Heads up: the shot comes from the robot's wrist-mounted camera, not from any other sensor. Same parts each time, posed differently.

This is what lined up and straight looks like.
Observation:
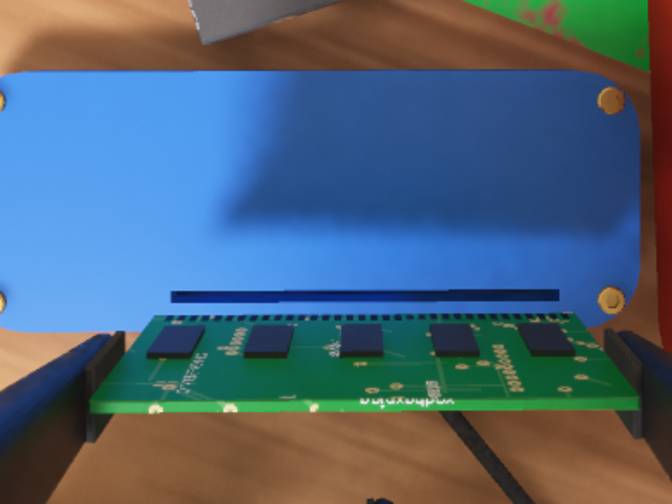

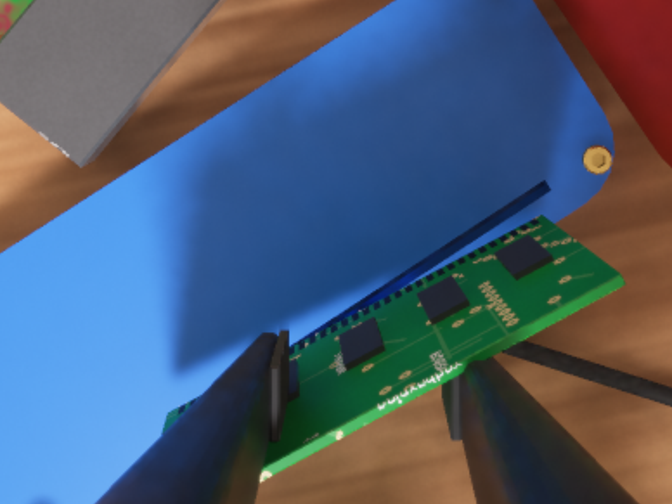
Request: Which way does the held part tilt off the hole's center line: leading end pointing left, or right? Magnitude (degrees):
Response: Left, 3°
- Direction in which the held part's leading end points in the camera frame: [-0.10, -0.03, 0.99]

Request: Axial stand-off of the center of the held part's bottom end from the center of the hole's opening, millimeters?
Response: Hard to tell when looking along the axis: probably 0 to 9 mm. A look from the side would help.

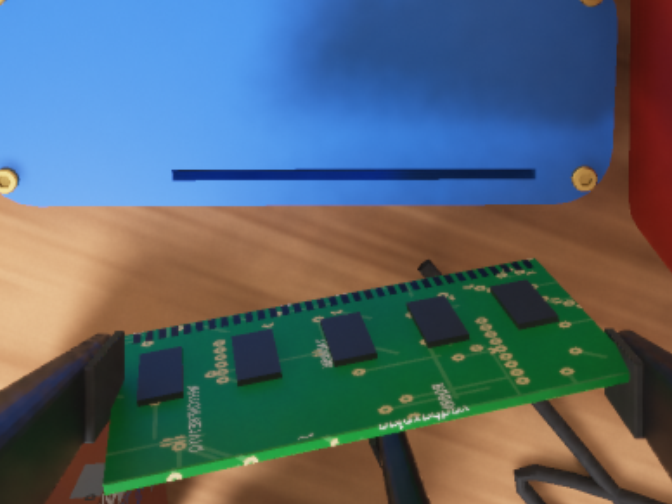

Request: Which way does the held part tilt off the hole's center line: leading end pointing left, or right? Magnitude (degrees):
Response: Left, 10°
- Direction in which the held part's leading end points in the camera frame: [-0.20, -0.17, 0.97]
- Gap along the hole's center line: 31.6 mm

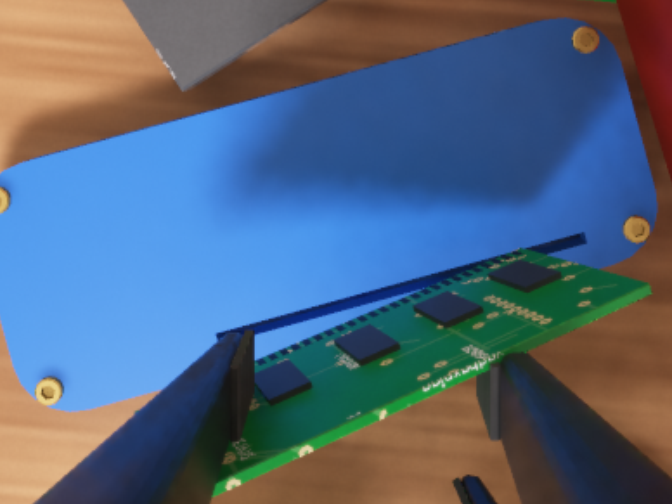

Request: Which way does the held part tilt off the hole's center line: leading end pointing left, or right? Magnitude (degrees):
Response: Left, 17°
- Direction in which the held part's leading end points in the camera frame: [-0.31, 0.07, 0.95]

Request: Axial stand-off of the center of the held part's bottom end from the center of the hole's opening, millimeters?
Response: Hard to tell when looking along the axis: probably 4 to 25 mm. A look from the side would help.

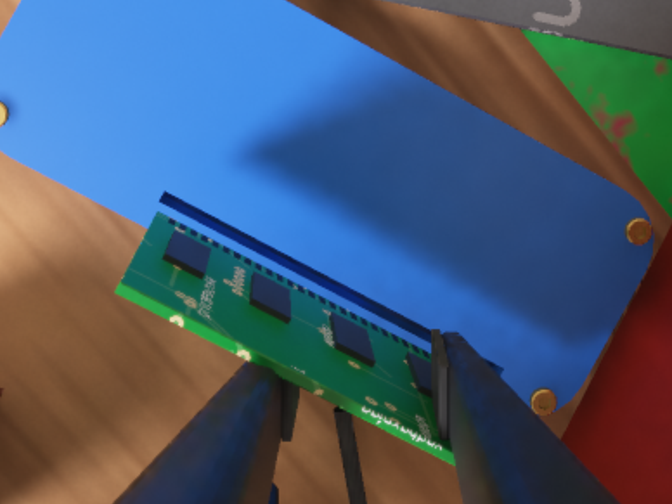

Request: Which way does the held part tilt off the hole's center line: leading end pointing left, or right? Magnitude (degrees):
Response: 0°
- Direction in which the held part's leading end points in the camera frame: [-0.10, -0.05, 0.99]
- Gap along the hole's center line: 14.9 mm

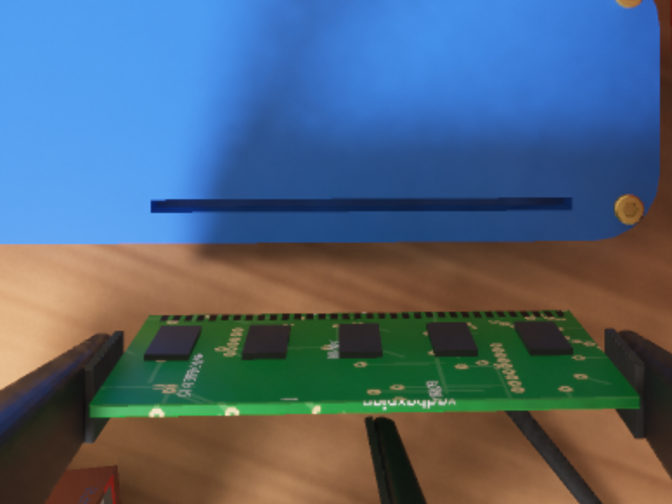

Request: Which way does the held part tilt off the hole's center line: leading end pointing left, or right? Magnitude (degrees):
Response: Left, 1°
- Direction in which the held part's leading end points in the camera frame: [-0.04, -0.01, 1.00]

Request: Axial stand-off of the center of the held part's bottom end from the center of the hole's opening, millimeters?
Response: Hard to tell when looking along the axis: probably 0 to 6 mm. A look from the side would help.

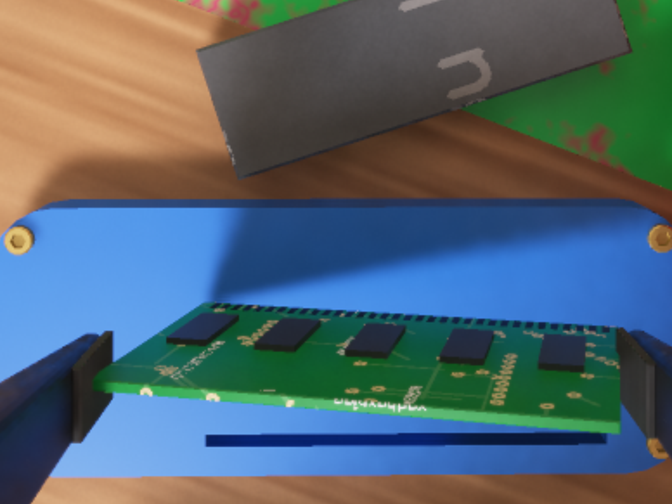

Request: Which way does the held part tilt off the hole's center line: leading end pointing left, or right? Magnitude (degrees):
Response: Right, 13°
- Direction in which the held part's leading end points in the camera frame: [0.22, -0.01, 0.98]
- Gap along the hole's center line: 9.2 mm

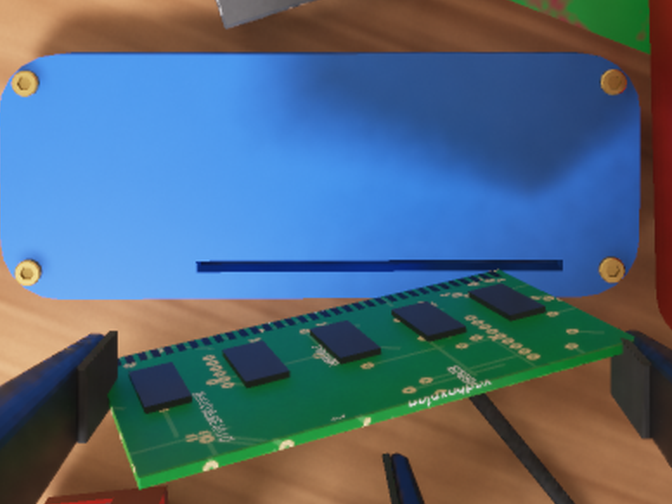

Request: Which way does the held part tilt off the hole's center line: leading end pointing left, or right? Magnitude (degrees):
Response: Left, 21°
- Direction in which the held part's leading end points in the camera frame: [-0.38, -0.04, 0.92]

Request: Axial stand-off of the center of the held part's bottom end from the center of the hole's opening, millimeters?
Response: Hard to tell when looking along the axis: probably 13 to 34 mm. A look from the side would help.
